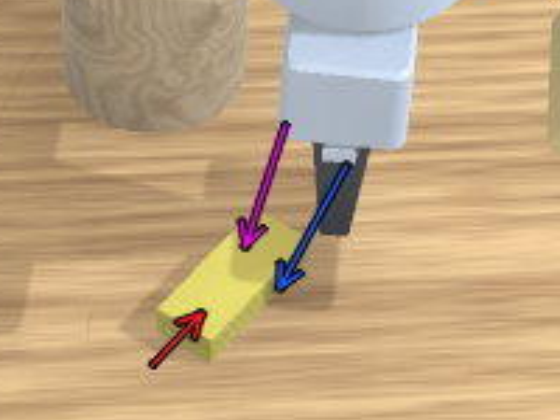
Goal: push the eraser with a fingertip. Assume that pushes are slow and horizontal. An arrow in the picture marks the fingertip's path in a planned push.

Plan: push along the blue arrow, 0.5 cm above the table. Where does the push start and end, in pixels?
From [347, 164] to [279, 287]

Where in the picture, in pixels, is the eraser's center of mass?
[232, 284]

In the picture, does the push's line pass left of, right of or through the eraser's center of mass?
Right of it

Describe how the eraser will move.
It slides, and turns clockwise by about 20° (seen from above).
